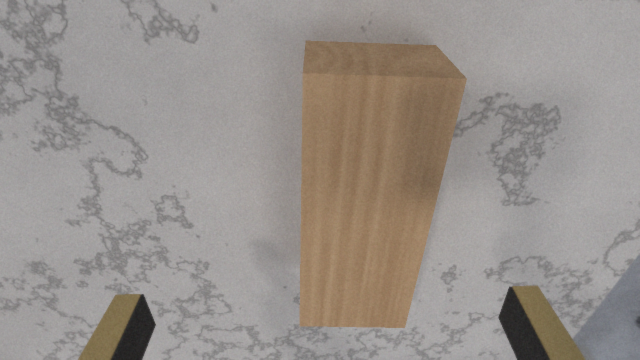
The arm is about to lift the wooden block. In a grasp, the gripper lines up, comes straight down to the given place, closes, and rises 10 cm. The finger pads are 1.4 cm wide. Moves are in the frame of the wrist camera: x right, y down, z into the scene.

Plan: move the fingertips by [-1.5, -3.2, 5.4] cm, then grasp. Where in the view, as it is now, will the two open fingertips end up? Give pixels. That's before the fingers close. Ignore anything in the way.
[168, 193] and [407, 188]

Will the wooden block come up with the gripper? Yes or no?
No
